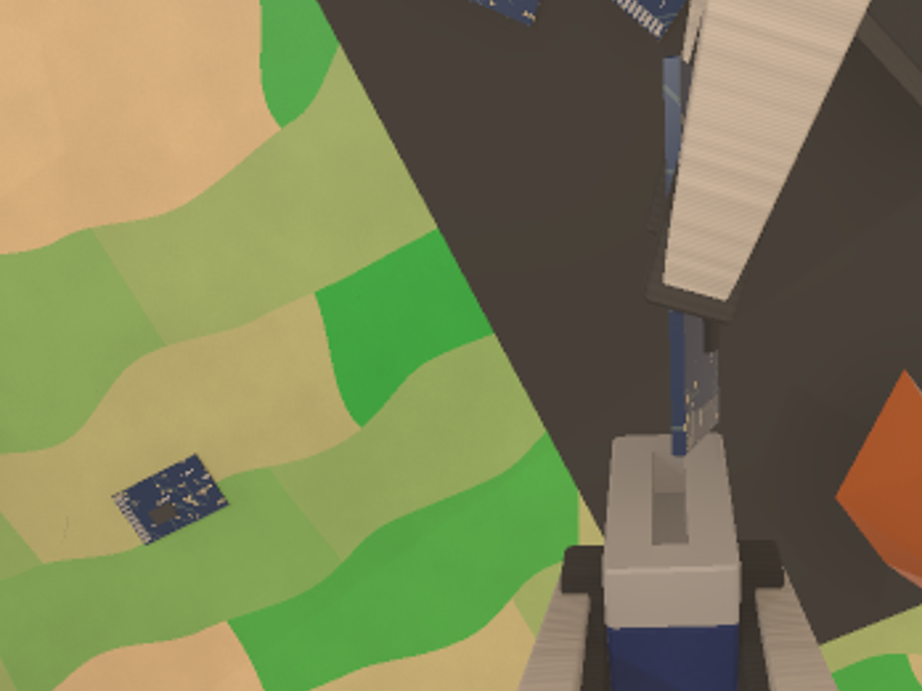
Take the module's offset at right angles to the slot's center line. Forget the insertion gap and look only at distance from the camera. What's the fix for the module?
Move it toward the camera.

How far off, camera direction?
9.2 mm too far from the camera.

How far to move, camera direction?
9.2 mm toward the camera.

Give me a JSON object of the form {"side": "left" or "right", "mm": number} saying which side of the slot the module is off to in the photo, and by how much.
{"side": "right", "mm": 3.5}

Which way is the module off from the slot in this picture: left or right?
right

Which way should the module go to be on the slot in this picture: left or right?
left

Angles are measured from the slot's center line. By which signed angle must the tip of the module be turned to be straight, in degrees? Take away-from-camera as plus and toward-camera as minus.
+13°

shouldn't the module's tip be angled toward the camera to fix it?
no

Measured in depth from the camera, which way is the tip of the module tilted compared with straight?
Toward the camera
